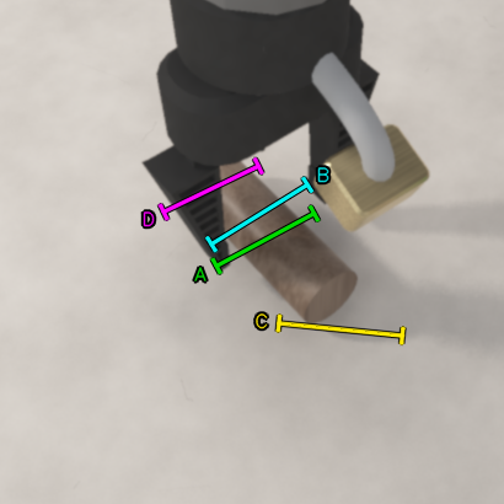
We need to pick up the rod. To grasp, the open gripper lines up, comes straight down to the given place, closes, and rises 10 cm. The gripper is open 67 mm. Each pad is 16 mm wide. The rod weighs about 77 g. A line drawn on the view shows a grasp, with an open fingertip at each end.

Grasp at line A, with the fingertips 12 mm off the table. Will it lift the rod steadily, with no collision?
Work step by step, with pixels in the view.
Open fingertips: (216, 266) and (314, 213)
Way in: clear.
The fingers overlap it by 26 mm from their tips.
Width at the pads: 38 mm
Once gripped, the pads press on it about 5° from head-on.
Weight: about 77 g
Center of mass: (265, 231), 1 mm horizontally from the middle of where it's gripped
The pads can hold that.
Answer: Yes
